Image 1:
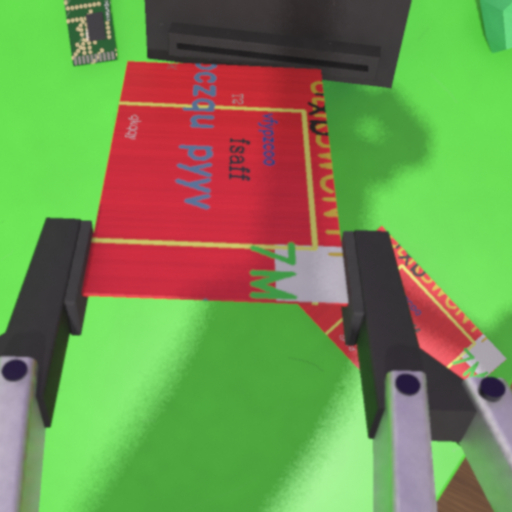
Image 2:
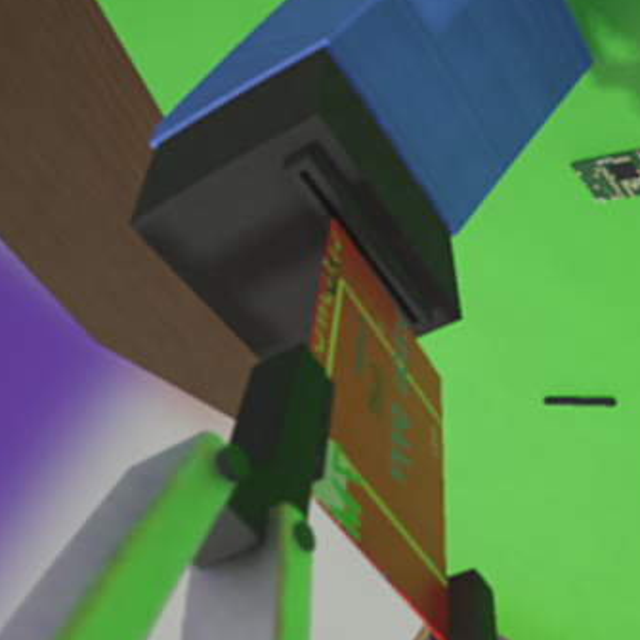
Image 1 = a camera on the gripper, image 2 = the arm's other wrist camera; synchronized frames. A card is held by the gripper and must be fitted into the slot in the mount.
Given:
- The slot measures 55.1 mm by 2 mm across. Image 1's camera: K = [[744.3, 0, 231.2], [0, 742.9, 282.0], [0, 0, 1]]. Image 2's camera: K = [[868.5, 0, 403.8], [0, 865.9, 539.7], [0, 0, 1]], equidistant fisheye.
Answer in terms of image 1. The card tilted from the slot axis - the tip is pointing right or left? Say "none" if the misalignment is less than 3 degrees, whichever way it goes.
Left
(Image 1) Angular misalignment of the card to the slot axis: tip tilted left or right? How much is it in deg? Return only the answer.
8 degrees left
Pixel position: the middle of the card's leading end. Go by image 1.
(224, 66)
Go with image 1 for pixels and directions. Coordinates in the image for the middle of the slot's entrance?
(271, 57)
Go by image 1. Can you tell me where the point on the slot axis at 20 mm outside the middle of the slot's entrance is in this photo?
(263, 96)
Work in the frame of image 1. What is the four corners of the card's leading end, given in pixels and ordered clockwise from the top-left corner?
(132, 60), (315, 68), (315, 71), (132, 63)
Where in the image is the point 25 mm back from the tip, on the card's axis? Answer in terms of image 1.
(222, 119)
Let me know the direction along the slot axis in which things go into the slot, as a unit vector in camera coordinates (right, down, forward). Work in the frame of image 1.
[0.15, -0.73, 0.67]
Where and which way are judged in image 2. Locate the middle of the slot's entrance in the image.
(363, 251)
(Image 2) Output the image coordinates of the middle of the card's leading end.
(390, 302)
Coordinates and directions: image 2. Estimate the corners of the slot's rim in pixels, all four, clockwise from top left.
(298, 174), (306, 170), (419, 320), (412, 323)
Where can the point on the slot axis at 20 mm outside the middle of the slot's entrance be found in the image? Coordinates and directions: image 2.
(363, 302)
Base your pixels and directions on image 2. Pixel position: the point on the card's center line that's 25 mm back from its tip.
(387, 361)
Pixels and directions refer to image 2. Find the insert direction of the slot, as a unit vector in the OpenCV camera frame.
[-0.04, -0.82, 0.57]
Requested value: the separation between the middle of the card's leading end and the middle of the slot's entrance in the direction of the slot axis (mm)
7.2
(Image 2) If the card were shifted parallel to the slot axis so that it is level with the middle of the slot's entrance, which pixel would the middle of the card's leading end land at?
(389, 284)
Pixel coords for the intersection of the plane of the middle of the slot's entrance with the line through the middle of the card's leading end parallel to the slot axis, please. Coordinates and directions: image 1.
(228, 52)
